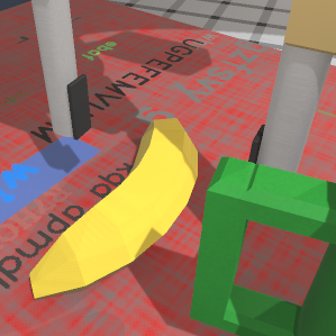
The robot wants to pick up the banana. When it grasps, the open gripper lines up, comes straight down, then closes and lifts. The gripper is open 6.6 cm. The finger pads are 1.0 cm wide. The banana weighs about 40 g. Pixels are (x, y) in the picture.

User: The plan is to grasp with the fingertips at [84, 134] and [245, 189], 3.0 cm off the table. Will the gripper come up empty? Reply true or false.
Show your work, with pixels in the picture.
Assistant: Way in: clear.
Between the pads: nothing. They close 0.6 cm short of it.
Answer: true
